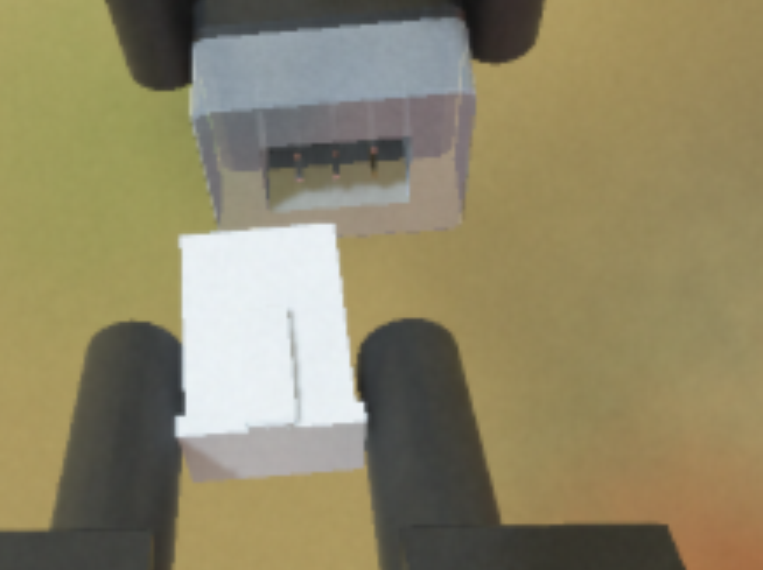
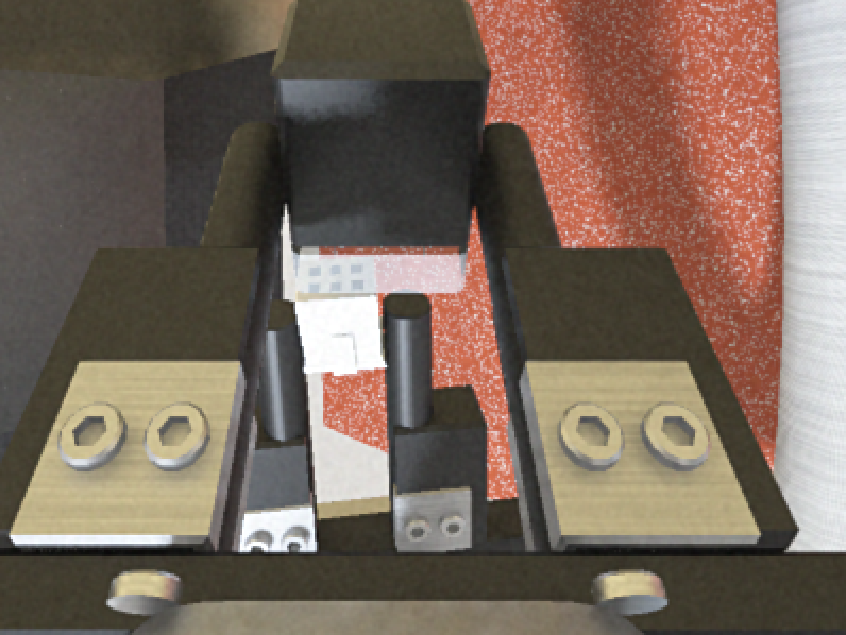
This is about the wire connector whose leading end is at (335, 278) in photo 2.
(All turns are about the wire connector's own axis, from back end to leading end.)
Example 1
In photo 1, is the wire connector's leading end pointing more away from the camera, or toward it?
Away
